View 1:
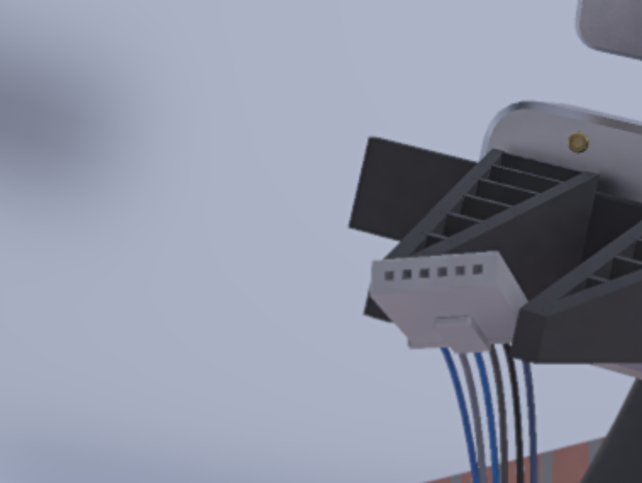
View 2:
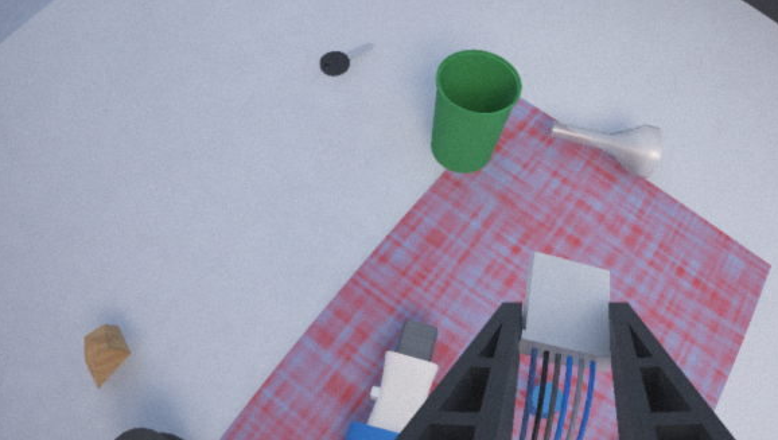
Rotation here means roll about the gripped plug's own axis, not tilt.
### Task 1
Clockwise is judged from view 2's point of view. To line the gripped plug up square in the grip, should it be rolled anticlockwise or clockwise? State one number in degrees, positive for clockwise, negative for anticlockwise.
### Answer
-18

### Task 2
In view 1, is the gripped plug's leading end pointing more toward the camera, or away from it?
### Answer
toward
